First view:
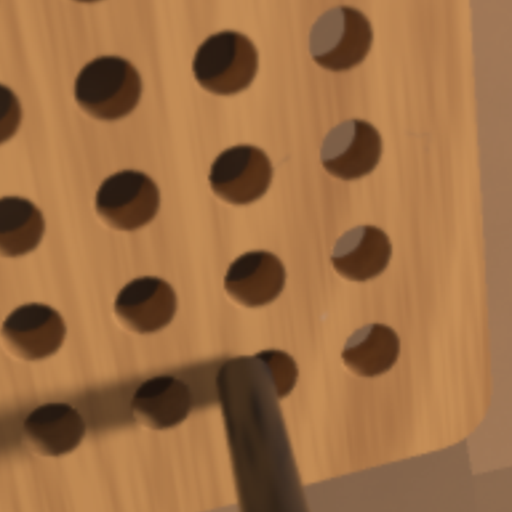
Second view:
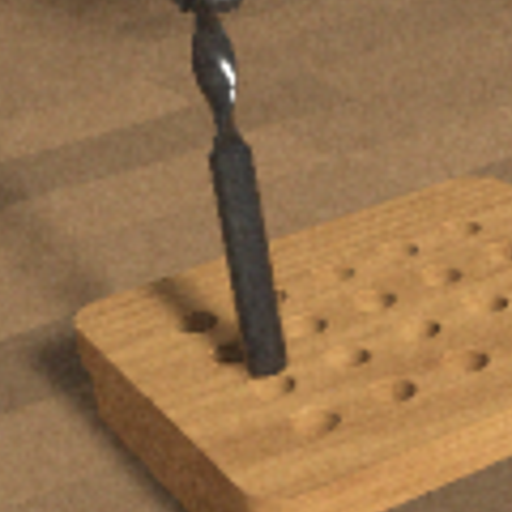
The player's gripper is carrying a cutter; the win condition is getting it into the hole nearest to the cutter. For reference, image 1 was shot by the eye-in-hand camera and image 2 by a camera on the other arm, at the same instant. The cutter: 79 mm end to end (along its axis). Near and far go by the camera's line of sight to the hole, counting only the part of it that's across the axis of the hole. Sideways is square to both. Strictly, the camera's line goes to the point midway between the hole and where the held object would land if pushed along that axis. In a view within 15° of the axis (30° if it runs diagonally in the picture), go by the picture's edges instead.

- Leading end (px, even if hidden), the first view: (243, 378)
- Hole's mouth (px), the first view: (267, 377)
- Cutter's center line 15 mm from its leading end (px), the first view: (259, 445)
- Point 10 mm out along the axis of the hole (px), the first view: (295, 420)
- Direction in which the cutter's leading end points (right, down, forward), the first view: [0.00, -0.29, 0.96]
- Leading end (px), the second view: (268, 371)
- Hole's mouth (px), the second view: (271, 385)
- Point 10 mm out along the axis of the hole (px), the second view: (263, 327)
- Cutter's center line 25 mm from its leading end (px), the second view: (240, 214)
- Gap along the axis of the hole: 0.7 mm
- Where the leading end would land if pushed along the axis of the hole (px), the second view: (268, 374)
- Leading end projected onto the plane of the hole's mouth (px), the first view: (242, 375)

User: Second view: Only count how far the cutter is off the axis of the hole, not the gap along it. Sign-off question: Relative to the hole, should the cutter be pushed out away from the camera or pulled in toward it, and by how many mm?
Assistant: In toward the camera, 3.3 mm

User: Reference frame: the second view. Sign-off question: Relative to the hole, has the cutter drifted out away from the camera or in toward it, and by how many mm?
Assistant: Out away from the camera, 3.3 mm

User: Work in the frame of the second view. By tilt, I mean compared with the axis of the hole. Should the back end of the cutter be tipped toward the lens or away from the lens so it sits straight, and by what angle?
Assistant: Toward the lens, 11°

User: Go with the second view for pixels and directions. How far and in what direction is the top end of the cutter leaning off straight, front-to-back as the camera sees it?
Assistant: 11° away from the camera

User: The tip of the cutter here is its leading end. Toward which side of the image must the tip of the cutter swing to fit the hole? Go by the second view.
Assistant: Left

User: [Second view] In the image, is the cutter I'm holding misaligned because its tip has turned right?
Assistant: Yes
